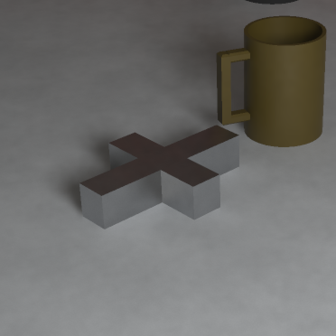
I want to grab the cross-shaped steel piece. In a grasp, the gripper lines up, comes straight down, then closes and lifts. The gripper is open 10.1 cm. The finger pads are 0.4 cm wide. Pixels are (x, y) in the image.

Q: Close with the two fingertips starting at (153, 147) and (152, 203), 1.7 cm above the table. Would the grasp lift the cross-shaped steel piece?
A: Yes.
